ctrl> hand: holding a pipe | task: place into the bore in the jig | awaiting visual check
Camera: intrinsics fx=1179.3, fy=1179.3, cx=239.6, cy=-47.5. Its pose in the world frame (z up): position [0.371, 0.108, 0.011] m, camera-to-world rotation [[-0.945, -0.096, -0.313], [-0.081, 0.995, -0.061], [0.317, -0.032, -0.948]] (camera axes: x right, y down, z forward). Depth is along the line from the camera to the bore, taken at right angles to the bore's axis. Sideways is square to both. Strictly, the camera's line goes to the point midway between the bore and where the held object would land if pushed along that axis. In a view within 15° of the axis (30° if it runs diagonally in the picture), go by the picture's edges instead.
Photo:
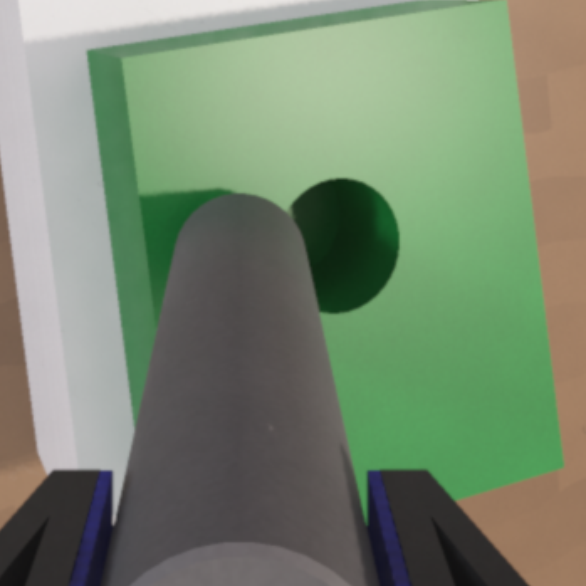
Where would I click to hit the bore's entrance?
x=338, y=245

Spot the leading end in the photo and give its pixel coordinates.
x=240, y=259

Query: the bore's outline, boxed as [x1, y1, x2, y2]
[275, 178, 399, 313]

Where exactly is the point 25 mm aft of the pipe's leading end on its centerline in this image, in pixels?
x=240, y=305

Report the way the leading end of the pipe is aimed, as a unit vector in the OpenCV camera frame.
[0.00, 0.00, 1.00]

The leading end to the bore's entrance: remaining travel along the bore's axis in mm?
5.0 mm

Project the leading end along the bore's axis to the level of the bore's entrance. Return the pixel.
x=230, y=252

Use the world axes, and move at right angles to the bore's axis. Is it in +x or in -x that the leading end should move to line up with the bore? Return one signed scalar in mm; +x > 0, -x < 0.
-19.5

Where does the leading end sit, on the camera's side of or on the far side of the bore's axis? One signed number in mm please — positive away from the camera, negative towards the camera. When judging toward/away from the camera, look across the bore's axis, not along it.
-16.8

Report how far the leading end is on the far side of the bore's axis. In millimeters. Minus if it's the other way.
-16.8

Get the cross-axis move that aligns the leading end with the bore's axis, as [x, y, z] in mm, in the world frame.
[-19.5, -1.5, 0.0]

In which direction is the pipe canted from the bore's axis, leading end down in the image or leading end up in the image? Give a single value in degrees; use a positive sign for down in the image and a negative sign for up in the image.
-11

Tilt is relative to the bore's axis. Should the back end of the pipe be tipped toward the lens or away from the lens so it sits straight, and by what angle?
Away from the lens, 15°

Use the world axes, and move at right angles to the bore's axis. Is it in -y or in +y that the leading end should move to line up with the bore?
-y

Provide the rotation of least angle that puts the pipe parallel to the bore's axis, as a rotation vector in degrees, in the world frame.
[4, -18, 0]
